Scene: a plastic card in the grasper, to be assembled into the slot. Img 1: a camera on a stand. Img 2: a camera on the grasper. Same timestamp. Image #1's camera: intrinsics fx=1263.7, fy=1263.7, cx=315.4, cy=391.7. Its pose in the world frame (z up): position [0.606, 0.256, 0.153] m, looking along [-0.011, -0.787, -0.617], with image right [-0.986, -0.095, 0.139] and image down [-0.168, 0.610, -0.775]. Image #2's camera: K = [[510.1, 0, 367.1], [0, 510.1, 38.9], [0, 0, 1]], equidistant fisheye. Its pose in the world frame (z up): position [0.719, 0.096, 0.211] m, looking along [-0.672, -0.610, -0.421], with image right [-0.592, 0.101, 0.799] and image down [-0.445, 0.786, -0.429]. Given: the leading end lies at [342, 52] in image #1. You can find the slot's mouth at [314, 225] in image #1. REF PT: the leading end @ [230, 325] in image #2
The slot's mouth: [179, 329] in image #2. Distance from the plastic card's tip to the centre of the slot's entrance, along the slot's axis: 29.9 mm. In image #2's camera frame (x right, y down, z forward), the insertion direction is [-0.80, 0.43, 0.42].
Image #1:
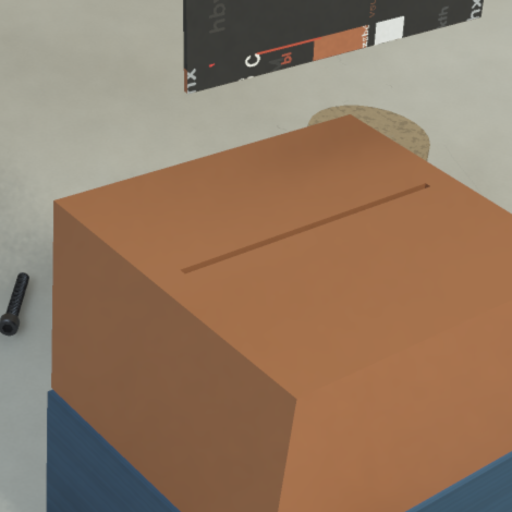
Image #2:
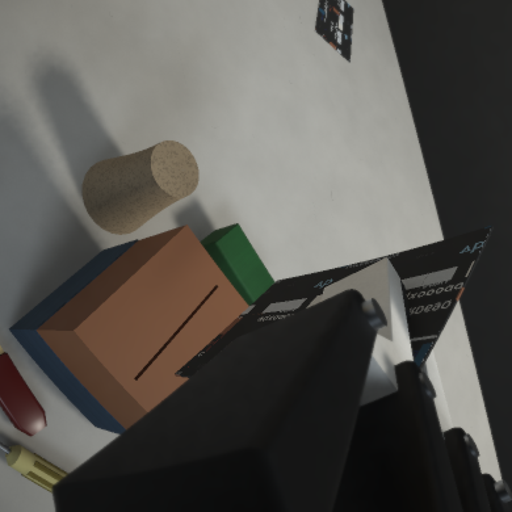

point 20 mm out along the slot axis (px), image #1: [332, 113]
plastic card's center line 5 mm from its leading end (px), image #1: [344, 20]
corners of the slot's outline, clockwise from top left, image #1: [185, 267], [421, 184], [426, 187], [190, 271]
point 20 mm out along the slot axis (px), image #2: [211, 327]
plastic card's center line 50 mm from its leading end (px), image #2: [341, 313]
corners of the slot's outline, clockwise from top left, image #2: [215, 285], [217, 288], [138, 378], [135, 376]
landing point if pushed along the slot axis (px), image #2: [178, 329]
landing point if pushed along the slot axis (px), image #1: [314, 224]
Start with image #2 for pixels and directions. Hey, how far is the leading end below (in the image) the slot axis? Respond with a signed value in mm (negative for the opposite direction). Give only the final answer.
-0.1
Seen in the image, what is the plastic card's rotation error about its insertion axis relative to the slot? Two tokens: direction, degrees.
clockwise 7
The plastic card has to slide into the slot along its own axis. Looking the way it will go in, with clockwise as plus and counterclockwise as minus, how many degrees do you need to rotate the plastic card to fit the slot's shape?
-7°
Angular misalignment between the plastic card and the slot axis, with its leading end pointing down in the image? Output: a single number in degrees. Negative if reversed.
-1
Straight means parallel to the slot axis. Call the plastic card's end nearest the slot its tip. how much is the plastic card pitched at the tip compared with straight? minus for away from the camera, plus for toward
-5°
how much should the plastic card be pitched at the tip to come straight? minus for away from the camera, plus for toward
+5°
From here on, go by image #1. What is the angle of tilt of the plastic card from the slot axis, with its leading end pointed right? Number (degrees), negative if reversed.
5
